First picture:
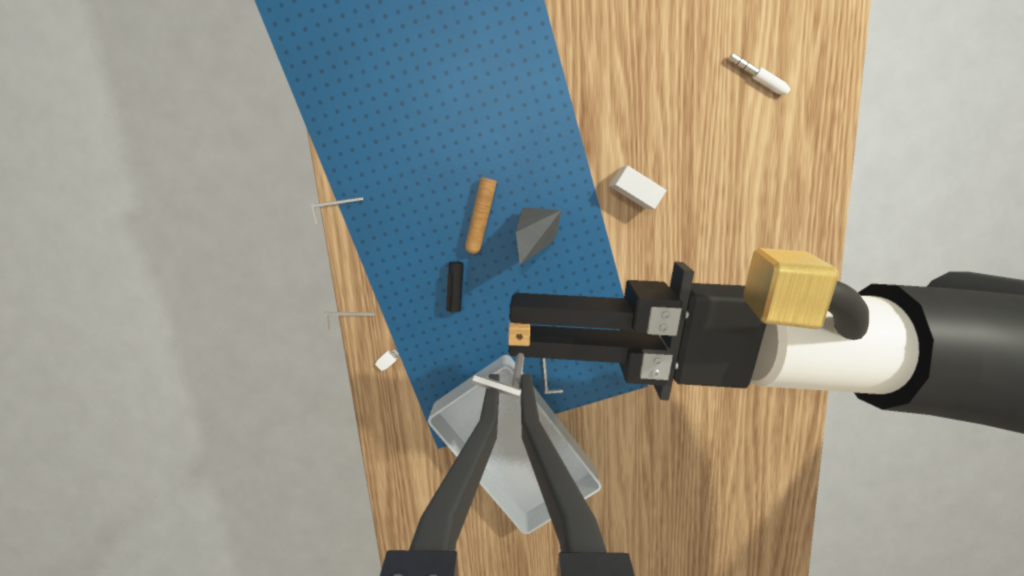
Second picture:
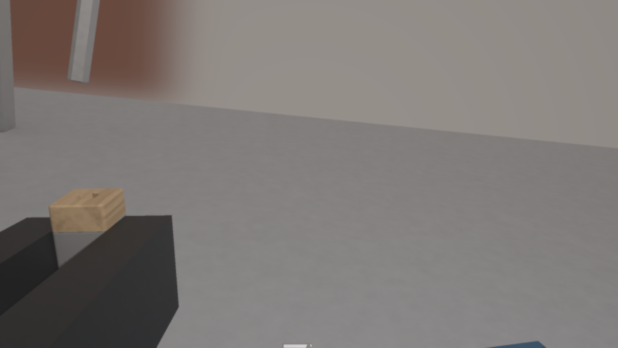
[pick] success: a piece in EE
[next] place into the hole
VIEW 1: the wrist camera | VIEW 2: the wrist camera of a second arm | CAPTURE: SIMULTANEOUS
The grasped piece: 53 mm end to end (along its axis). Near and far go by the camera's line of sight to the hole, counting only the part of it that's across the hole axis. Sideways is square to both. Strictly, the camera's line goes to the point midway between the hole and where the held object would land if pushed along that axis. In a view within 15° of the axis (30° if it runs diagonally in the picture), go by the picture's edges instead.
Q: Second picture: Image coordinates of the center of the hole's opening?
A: (87, 196)
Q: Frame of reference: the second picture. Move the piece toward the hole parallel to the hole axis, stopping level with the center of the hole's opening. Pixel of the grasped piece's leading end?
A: (93, 196)
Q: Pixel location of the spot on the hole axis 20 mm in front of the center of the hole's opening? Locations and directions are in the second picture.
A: (74, 105)
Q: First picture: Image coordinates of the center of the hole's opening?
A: (519, 337)
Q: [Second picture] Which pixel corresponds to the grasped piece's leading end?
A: (77, 81)
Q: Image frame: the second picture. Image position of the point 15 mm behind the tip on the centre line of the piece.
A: (87, 7)
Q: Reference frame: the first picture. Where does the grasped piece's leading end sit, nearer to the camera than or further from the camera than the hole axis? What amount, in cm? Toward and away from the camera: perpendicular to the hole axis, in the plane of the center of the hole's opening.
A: nearer, 0.2 cm
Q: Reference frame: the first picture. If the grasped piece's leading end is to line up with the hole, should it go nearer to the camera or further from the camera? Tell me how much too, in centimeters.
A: further, 0.2 cm
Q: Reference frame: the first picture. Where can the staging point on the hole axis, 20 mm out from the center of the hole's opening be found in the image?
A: (519, 354)
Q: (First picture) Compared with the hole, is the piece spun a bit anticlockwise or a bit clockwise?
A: clockwise
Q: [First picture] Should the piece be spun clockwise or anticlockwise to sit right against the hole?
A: anticlockwise
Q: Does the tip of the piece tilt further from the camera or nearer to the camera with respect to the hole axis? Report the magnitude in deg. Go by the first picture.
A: further, 14 degrees
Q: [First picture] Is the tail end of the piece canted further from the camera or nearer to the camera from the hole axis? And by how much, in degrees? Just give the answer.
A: nearer, 14 degrees
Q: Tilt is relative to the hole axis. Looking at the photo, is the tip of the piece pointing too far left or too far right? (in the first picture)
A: It's pointing too far right.
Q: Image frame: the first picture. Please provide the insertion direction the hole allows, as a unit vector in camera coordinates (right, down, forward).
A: [0.02, -0.34, 0.94]
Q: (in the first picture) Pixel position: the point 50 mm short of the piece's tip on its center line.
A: (515, 391)
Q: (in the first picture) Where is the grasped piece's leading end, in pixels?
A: (520, 356)
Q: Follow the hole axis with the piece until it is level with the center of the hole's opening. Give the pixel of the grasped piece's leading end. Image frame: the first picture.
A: (520, 334)
